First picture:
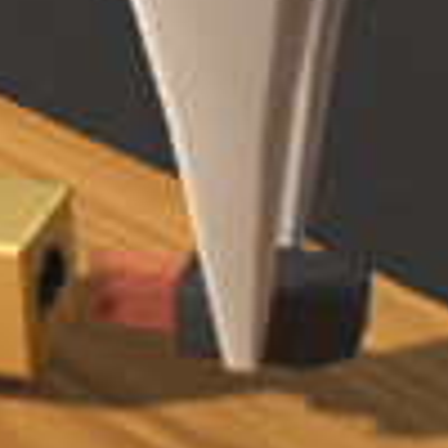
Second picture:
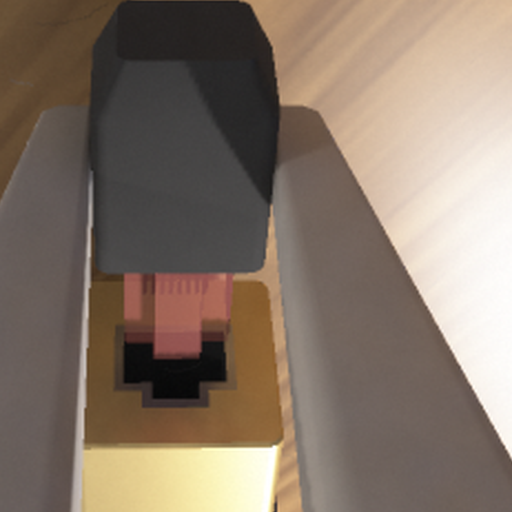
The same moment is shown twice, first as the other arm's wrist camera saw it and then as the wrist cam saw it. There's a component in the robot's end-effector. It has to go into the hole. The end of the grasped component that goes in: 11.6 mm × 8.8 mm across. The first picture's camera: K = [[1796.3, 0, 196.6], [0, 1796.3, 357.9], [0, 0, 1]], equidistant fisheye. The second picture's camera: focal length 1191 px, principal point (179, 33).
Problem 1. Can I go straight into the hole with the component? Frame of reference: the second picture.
Yes. It's lined up and straight, so push it straight in.
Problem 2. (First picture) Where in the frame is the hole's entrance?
(51, 280)
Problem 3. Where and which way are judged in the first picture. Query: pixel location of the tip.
(94, 284)
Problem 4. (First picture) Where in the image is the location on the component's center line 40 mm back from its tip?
(345, 312)
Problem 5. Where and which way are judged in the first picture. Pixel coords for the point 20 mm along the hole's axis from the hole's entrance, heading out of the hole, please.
(173, 293)
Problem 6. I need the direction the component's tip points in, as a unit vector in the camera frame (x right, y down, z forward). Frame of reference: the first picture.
[-0.97, -0.11, 0.23]
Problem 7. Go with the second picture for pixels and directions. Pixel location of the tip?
(175, 319)
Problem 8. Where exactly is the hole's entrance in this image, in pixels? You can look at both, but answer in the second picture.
(174, 357)
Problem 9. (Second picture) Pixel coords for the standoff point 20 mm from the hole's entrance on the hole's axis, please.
(178, 244)
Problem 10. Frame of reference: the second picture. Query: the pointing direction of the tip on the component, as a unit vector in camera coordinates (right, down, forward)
[-0.02, 0.78, 0.63]
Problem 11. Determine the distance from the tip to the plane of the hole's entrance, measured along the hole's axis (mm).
7.2 mm
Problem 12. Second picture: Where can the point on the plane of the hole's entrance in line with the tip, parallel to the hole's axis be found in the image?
(174, 357)
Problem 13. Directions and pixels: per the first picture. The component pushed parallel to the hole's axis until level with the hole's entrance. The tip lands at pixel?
(51, 280)
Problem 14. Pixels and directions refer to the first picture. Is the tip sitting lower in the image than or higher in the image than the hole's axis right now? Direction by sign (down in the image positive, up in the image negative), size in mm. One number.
0.0
